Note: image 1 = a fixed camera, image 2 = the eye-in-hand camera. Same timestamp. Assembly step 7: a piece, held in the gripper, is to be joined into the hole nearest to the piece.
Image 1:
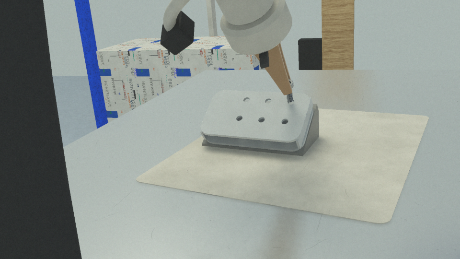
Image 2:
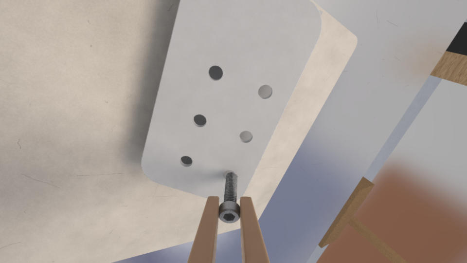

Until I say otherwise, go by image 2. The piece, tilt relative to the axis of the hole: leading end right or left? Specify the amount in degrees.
right, 1°
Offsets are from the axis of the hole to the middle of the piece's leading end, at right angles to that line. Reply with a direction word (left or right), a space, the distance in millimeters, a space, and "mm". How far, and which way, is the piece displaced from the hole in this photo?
right 2 mm
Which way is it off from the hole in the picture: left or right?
Right
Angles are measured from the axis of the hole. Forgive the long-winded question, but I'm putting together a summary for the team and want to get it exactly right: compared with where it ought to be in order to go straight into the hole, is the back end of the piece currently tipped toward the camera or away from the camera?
Away
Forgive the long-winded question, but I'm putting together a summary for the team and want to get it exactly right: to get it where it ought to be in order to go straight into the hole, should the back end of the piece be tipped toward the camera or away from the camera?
Toward
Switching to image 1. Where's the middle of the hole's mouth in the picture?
(291, 102)
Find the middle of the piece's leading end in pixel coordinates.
(290, 100)
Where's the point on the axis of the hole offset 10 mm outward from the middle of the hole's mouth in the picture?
(289, 97)
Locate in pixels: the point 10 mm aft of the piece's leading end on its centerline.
(289, 95)
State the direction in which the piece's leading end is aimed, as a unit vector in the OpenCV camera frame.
[0.17, 0.60, 0.79]
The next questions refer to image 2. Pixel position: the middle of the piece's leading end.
(231, 176)
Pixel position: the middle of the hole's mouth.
(229, 175)
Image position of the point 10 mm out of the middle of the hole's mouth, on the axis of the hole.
(229, 183)
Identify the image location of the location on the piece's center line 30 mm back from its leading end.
(229, 211)
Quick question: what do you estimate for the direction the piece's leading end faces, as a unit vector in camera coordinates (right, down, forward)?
[0.04, -0.52, 0.85]
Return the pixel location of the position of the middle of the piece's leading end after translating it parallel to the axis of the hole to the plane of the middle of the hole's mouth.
(231, 174)
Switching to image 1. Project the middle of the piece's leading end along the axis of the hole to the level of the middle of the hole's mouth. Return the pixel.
(290, 101)
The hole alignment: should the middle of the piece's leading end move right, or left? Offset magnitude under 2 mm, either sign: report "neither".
neither
